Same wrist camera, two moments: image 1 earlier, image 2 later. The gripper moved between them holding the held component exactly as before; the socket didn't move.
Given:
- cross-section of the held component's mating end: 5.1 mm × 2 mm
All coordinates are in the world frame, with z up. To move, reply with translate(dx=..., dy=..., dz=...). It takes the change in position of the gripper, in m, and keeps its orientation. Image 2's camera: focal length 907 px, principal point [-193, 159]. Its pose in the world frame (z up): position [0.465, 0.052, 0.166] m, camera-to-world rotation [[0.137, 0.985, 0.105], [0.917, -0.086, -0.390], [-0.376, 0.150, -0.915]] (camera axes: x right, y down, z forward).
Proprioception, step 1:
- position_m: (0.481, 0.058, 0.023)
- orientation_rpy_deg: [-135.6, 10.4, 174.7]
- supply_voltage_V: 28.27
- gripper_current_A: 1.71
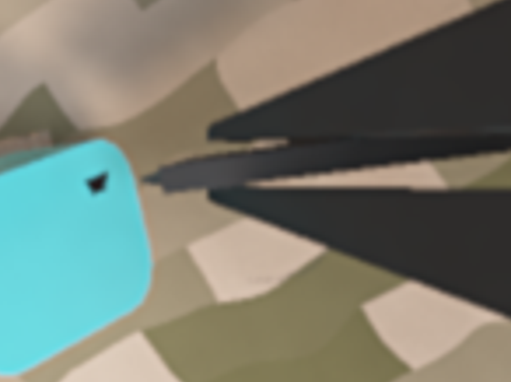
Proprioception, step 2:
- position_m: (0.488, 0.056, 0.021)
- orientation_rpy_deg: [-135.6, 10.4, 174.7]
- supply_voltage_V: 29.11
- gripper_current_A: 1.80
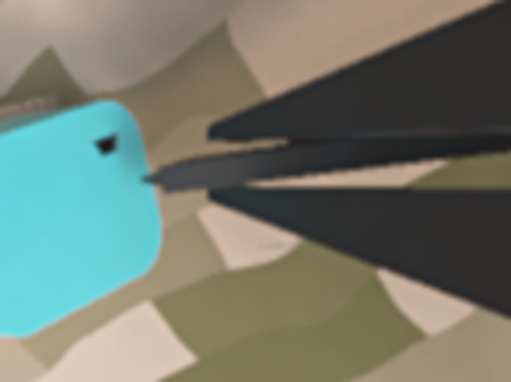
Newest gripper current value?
1.80 A
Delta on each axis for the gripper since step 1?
(0.007, -0.002, -0.002)
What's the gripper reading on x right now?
0.488 m
